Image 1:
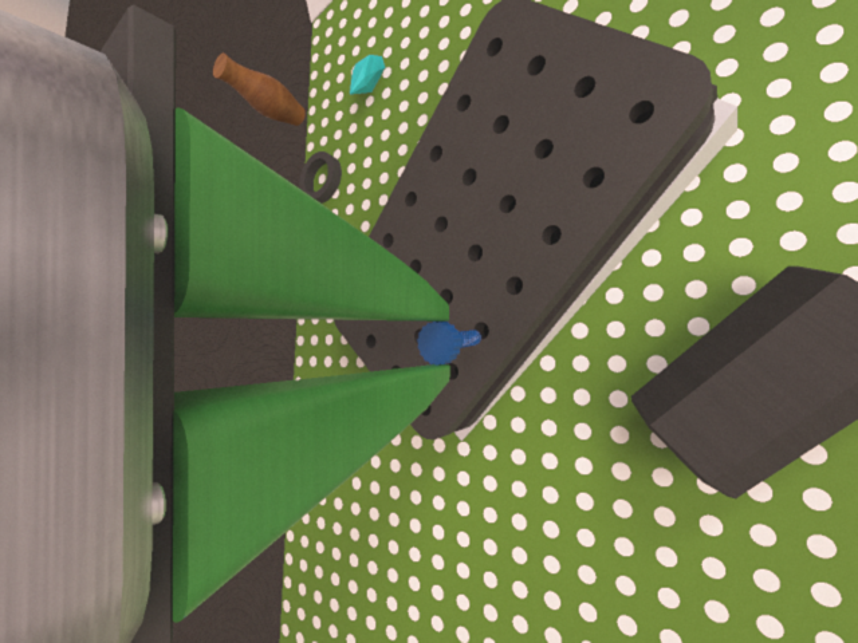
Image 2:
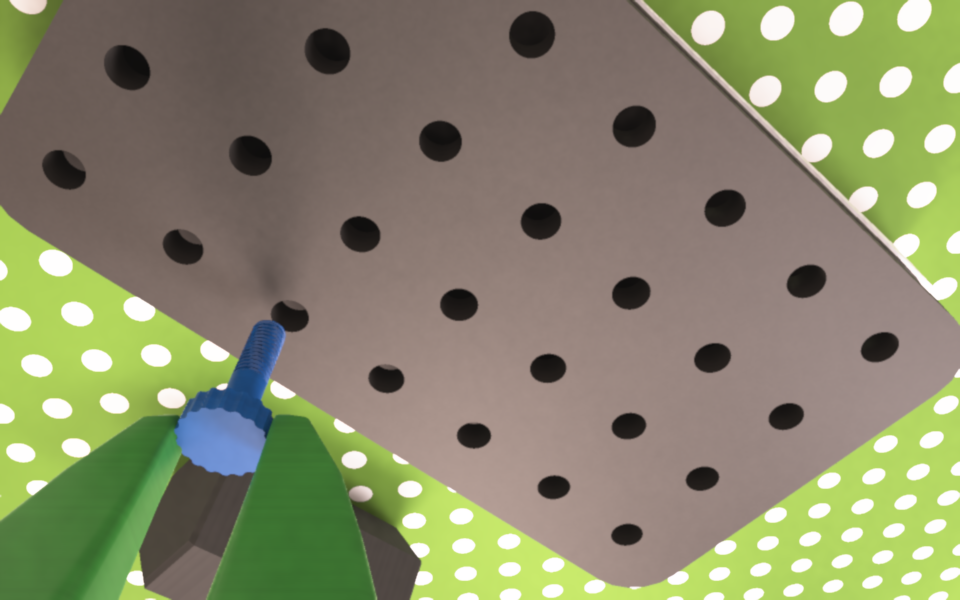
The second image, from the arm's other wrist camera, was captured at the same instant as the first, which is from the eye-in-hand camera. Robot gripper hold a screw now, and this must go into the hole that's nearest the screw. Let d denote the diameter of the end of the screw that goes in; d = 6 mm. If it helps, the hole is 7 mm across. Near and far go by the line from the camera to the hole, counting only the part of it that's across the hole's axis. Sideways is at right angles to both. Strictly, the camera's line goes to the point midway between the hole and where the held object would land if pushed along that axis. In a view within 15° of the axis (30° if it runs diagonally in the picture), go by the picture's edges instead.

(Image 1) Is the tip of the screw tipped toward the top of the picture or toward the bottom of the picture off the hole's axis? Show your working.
Tip at (474, 337)
20 mm back along its center line: (446, 341)
If it were straight, that would be at (443, 338)
The difference has a component of 2.9 px toward the bottom of the picture
At about 2.94 px/mm, that's 2.9 / 2.94 = 1.0 mm
Its tail end leans asin(1.0 / 20) = 3° that way, so its tip points toward the top of the picture
So: up
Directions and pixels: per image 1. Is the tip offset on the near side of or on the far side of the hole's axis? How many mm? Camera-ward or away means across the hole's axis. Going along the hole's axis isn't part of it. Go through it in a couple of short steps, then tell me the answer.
Image 1: tip at (474, 337), hole at (481, 330)
Image 2: tip at (269, 332), hole at (289, 316)
Let g be the gap along the axis, d the offset away from image 1's camera, and s the offset downward in image 1
s ≈ 2.5 mm
In image 1 it looks 2.7 mm out along the axis: 0.51 g + 0.86 d - 0.01 s = 2.7
In image 2 it looks 3.8 mm out along the axis: 0.57 g - 0.74 d + 0.35 s = 3.8
Solving: g = 5.2 mm, d = 0.1 mm
So: far side, 0.1 mm
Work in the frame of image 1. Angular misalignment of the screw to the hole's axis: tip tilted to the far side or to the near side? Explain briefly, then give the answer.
Tip at (474, 337)
20 mm back along its center line: (446, 341)
If it were straight, that would be at (443, 338)
The difference has a component of 3.3 px to the near side
At about 2.39 px/mm, that's 3.3 / 2.39 = 1.4 mm
Its tail end leans asin(1.4 / 20) = 4° that way, so its tip points to the far side
So: far side
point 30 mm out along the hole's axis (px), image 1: (435, 331)
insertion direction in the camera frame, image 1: [0.61, 0.01, 0.79]
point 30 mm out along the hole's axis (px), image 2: (249, 423)
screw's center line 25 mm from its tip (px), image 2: (226, 432)
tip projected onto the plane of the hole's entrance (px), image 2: (276, 316)
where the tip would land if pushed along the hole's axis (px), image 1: (481, 337)
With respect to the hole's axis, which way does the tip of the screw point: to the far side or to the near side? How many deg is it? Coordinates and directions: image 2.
near side, 5°
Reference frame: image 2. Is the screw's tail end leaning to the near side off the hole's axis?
no
